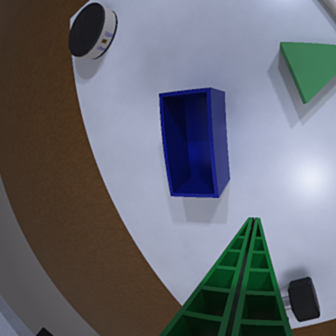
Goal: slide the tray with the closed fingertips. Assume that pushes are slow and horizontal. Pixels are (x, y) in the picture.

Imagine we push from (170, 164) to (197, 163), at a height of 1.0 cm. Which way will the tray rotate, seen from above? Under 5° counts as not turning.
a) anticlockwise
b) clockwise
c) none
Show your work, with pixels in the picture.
In the picture, it goes mostly right.
The center of mass is at (198, 140). Projected to the push's height, it's at (202, 138).
The push's line passes below the center of mass.
Pushing right, below the center of mass, turns it counterclockwise.
Answer: a
